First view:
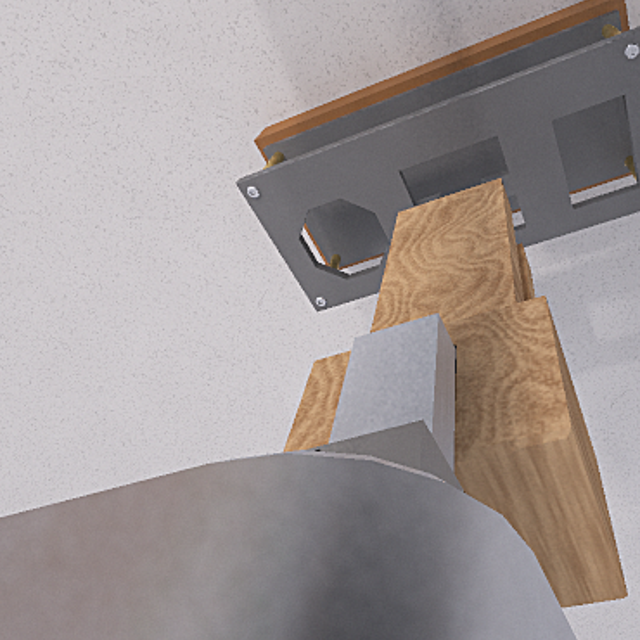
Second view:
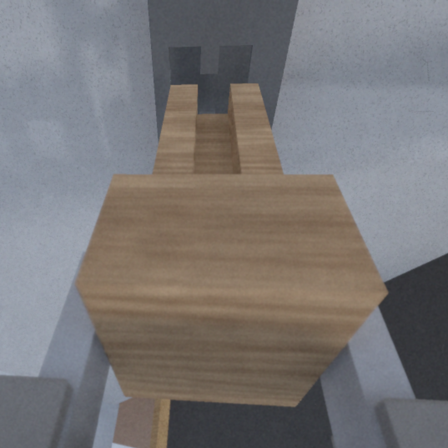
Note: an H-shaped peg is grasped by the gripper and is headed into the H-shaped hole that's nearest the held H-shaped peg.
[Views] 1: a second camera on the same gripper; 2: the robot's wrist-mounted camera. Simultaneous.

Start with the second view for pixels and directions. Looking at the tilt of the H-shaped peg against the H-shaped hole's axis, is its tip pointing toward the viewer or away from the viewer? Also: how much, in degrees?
Away, 1 degree
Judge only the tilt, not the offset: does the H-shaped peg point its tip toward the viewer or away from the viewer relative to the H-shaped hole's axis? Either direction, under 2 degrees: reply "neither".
neither
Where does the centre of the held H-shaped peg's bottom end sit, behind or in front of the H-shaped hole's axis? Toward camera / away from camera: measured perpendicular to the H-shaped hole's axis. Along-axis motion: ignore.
Behind
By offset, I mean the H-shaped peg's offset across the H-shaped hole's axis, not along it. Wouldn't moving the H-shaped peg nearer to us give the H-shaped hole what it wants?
Yes
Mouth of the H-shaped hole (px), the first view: (464, 200)
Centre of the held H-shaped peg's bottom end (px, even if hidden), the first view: (466, 240)
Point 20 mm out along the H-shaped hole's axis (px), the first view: (464, 221)
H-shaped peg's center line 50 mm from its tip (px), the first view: (466, 322)
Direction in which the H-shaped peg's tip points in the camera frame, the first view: [0.01, -0.62, 0.79]
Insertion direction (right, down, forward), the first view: [0.00, -0.62, 0.79]
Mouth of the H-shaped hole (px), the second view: (208, 93)
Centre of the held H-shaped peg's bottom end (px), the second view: (211, 128)
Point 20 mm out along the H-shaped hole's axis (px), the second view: (207, 108)
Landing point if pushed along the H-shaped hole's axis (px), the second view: (211, 96)
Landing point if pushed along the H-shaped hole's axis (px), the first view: (466, 195)
